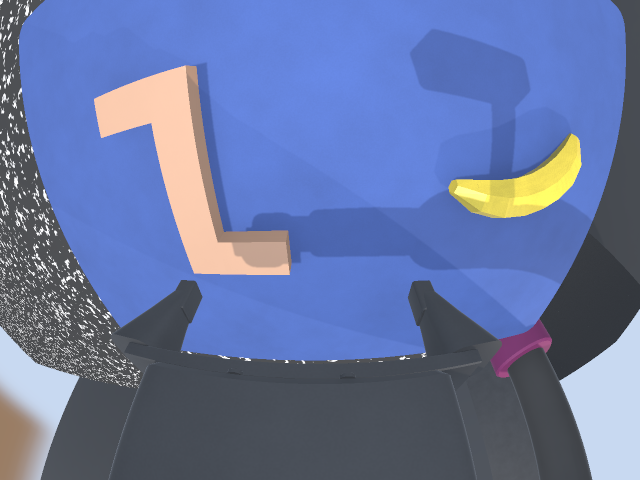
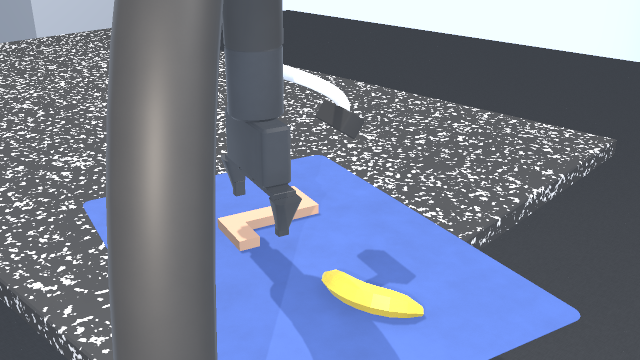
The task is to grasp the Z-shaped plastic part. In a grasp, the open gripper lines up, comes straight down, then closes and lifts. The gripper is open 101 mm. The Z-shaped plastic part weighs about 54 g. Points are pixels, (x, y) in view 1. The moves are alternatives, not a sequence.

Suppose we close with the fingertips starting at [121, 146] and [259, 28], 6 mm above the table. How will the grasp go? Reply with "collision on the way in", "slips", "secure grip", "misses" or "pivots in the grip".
secure grip

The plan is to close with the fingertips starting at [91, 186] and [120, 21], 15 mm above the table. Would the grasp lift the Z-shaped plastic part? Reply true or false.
false

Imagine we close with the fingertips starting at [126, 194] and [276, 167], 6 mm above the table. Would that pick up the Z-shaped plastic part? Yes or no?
Yes

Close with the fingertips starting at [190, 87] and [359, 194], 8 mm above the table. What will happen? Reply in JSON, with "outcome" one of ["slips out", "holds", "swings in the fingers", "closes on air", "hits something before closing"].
{"outcome": "hits something before closing"}

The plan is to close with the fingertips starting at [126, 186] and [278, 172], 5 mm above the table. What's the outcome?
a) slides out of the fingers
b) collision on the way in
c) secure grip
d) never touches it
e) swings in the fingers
c

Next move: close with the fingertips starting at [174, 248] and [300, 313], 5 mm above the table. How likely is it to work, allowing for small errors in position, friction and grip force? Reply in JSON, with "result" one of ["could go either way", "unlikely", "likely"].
{"result": "unlikely"}

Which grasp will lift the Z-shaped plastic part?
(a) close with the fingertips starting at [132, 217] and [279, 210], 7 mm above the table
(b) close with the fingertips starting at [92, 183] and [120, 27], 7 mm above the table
(a)

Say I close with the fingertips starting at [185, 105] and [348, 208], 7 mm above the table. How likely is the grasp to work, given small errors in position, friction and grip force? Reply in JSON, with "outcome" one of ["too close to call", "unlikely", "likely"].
{"outcome": "unlikely"}

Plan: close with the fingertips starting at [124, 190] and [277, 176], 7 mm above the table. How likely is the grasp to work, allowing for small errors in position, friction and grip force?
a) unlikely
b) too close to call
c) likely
c
